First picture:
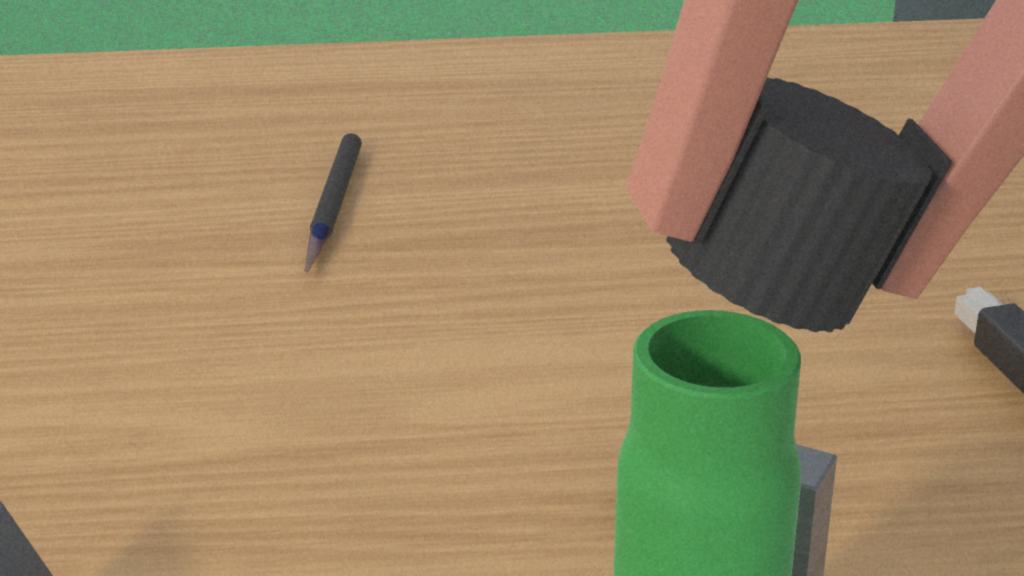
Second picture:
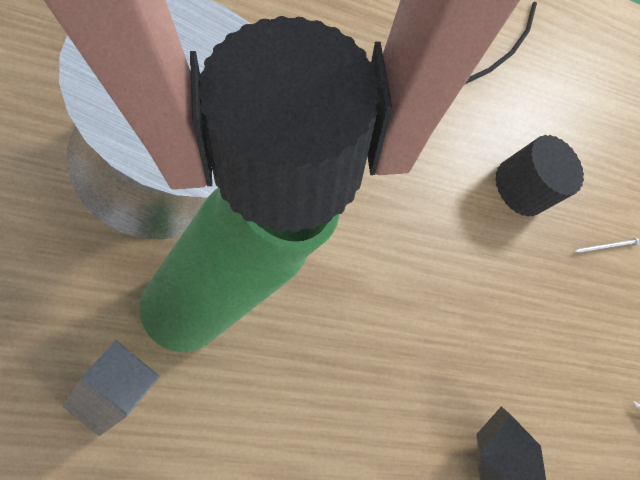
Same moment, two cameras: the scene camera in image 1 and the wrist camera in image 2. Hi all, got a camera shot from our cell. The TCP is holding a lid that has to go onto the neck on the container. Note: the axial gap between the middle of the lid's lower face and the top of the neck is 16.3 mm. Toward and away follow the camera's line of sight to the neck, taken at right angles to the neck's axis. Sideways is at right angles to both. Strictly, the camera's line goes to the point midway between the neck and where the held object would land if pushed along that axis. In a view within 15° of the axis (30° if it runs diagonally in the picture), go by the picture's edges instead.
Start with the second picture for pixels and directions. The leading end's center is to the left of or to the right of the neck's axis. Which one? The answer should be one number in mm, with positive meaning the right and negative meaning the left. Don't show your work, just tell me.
-5.8
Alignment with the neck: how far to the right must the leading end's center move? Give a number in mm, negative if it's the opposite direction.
5.8
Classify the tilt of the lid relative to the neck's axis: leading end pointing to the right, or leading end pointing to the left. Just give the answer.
Right
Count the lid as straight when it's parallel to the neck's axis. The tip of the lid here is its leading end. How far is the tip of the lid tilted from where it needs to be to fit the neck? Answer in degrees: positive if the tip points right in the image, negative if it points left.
+18°
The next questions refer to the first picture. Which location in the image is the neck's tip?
[716, 350]
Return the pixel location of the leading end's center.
[759, 273]
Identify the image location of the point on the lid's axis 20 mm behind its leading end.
[807, 180]
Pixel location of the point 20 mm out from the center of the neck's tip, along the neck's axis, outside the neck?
[723, 256]
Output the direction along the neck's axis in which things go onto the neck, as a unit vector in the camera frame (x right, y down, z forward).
[0.00, 0.87, 0.49]
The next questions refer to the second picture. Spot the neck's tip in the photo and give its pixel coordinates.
[288, 196]
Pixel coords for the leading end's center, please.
[288, 163]
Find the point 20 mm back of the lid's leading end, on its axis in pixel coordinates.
[289, 117]
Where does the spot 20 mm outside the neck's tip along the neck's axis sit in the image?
[319, 164]
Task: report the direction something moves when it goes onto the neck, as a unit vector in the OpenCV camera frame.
[-0.42, 0.35, 0.84]
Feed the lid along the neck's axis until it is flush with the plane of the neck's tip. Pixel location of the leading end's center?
[265, 190]
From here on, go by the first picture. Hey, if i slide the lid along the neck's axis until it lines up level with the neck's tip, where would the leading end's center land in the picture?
[752, 349]
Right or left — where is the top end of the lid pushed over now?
It is pushed over to the right.
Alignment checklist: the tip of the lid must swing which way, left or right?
right
